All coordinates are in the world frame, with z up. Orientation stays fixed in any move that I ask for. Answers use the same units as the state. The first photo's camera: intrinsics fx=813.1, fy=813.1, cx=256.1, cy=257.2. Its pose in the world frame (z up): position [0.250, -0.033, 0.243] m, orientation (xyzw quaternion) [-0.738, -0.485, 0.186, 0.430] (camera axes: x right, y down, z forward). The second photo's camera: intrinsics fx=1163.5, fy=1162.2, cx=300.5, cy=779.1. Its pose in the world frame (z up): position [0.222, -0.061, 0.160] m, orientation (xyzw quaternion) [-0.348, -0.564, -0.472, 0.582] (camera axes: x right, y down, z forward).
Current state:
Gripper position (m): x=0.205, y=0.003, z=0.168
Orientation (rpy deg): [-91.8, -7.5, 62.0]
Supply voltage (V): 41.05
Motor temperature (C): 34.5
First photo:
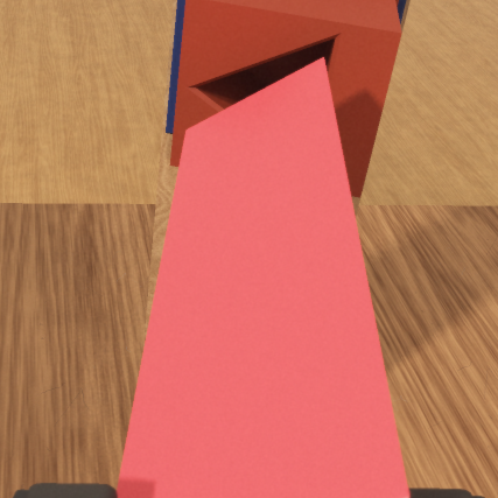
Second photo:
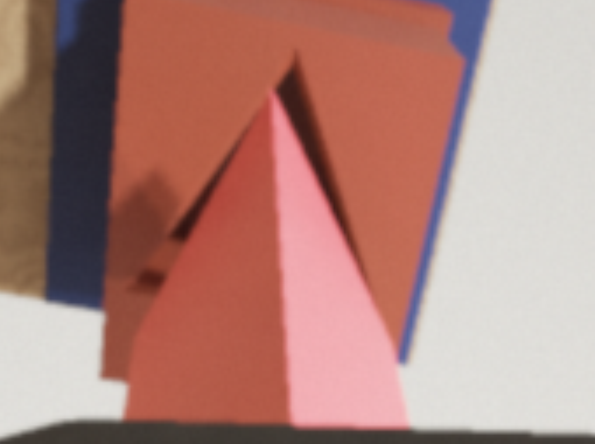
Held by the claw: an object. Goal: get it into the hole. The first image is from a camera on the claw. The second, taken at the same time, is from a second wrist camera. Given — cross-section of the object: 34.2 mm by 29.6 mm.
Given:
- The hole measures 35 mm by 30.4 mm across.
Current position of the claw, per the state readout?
x=0.205, y=0.003, z=0.168

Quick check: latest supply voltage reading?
41.05 V

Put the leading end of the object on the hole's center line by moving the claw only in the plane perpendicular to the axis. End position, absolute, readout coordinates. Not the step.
x=0.205, y=0.003, z=0.168
